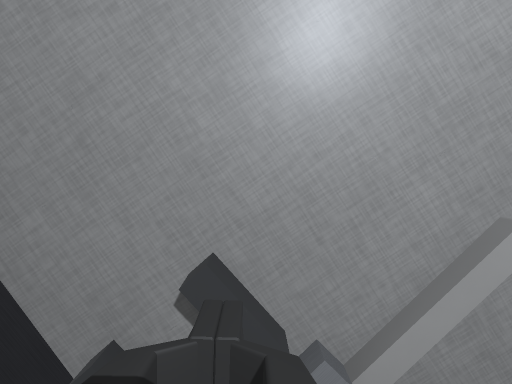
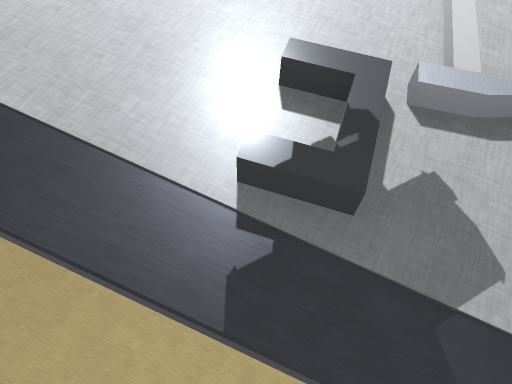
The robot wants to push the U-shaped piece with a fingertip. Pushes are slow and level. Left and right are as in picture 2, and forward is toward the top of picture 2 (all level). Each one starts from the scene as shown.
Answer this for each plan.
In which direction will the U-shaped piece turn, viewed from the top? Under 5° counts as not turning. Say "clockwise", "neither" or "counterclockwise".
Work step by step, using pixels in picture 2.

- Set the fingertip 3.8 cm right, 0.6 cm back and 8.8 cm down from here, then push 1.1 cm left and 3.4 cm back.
Center of mass: (331, 121)
Path: (349, 56) to (341, 83)
Looking along the push, its line passes 0.1 cm right of the center of mass.
That leaves almost no lever to turn it.
Answer: neither

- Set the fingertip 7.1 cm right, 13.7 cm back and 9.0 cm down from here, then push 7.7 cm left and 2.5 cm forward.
Center of mass: (331, 121)
Path: (422, 185) to (308, 154)
Looking along the push, its line passes 3.0 cm left of the center of mass.
Pushing on the left turns it clockwise.
Answer: clockwise

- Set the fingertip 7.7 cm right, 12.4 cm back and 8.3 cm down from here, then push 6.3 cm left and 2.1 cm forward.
Center of mass: (331, 121)
Path: (430, 164) to (335, 138)
Looking along the push, its line passes 1.6 cm left of the center of mass.
Pushing on the left turns it clockwise.
Answer: clockwise
